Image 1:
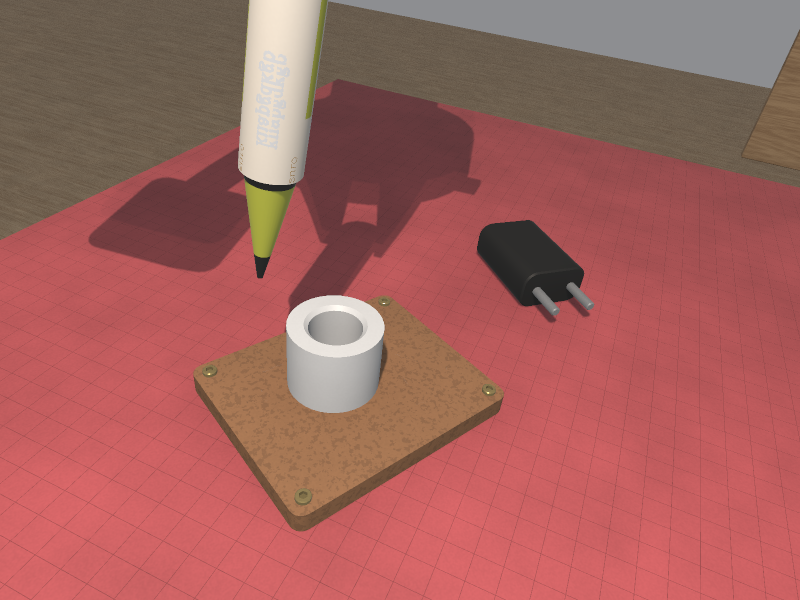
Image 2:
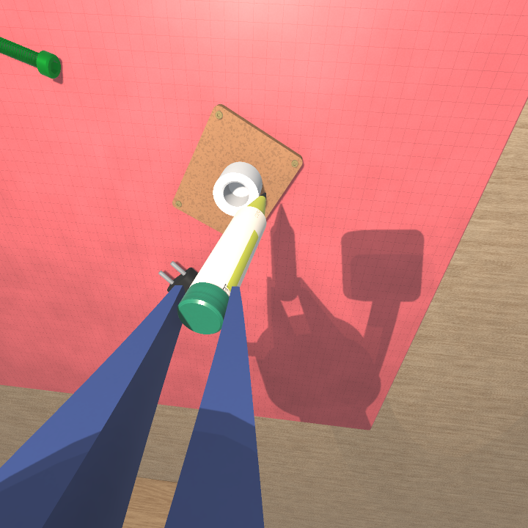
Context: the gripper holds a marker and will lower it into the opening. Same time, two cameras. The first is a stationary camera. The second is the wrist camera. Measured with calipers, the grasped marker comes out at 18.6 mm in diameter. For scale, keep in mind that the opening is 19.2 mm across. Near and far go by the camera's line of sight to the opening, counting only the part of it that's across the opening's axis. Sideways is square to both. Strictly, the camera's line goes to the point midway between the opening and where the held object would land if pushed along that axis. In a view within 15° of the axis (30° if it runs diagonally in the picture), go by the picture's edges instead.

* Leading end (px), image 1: [260, 277]
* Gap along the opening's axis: 17.8 mm
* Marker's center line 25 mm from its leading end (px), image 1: [267, 209]
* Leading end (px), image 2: [265, 193]

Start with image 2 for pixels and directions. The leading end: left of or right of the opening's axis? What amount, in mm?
18.6 mm right

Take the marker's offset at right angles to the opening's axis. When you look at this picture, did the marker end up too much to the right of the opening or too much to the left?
right
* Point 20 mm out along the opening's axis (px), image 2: [230, 206]
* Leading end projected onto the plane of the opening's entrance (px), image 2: [267, 184]
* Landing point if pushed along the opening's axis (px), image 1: [262, 319]
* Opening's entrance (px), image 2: [235, 195]
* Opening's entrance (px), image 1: [335, 324]
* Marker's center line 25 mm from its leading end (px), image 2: [256, 210]

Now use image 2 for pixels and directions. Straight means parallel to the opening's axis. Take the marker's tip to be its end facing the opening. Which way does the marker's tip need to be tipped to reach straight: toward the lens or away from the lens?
Away from the lens, by 5°.

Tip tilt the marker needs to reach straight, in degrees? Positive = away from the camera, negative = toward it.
+5°

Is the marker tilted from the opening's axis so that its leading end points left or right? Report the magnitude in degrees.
6 degrees right

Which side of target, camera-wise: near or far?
Near.

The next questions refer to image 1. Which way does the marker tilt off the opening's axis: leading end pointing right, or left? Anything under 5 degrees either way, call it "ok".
Left

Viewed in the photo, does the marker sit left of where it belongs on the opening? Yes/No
Yes

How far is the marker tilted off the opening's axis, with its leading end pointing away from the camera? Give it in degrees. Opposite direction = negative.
1
